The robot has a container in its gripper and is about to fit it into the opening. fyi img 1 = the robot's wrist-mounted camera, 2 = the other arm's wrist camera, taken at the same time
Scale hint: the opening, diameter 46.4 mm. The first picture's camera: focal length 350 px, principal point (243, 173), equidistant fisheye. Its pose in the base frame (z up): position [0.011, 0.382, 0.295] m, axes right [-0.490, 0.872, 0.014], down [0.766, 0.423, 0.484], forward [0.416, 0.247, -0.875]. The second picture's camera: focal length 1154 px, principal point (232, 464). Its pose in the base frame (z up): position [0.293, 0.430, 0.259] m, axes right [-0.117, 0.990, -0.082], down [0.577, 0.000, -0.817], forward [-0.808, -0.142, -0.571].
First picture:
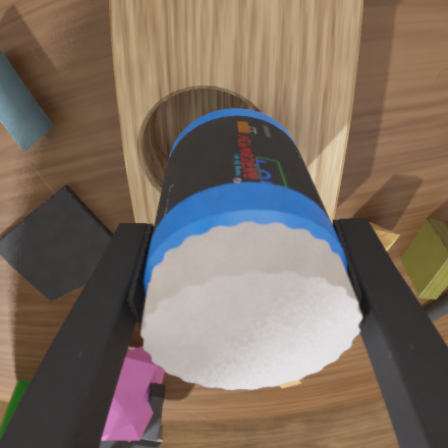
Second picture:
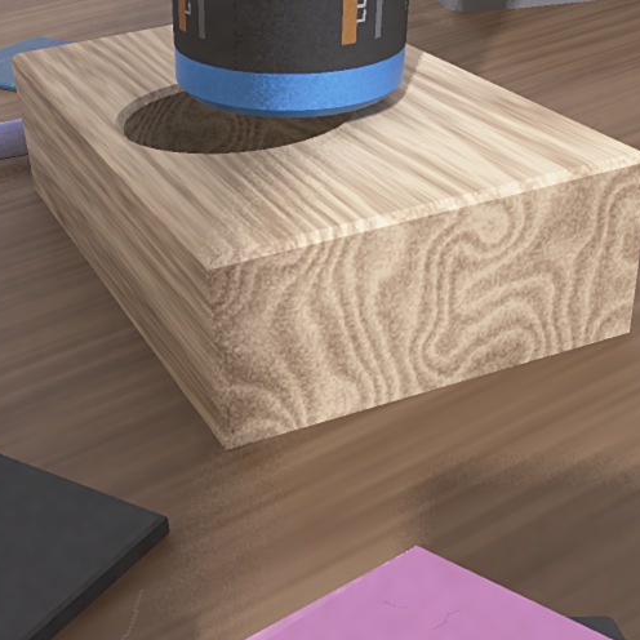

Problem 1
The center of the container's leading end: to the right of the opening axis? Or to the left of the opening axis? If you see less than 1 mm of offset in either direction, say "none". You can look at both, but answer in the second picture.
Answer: Right

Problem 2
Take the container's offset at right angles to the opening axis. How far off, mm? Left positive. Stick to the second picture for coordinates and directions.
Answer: -10.9 mm

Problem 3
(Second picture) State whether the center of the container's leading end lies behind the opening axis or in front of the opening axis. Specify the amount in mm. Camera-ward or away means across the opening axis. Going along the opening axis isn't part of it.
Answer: Behind, 0.6 mm

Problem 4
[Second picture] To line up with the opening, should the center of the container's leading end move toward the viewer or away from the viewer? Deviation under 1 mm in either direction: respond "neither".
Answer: neither

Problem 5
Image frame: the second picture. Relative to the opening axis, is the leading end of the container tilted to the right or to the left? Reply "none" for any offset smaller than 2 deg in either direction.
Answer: Left

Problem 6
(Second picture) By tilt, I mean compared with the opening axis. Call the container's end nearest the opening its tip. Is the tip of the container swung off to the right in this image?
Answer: No.
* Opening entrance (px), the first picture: (205, 153)
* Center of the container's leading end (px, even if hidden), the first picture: (234, 168)
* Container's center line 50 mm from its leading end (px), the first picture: (245, 276)
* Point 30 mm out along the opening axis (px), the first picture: (196, 200)
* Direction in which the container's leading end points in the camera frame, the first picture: [-0.07, -0.51, 0.86]
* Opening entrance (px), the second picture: (236, 109)
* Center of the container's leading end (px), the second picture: (288, 83)
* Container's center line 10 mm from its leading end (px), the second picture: (289, 31)
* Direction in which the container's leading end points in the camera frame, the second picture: [0.01, 0.82, 0.58]
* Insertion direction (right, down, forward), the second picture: [0.08, 0.82, 0.57]
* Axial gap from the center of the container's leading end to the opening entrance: 4.2 mm
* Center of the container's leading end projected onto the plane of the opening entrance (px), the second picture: (289, 104)
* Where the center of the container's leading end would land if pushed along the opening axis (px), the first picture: (234, 162)

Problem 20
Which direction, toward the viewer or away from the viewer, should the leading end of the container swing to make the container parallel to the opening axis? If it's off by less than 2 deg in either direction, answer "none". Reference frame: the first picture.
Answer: none

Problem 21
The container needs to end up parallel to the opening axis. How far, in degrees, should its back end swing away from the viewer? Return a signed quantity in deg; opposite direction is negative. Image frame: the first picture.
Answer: -1
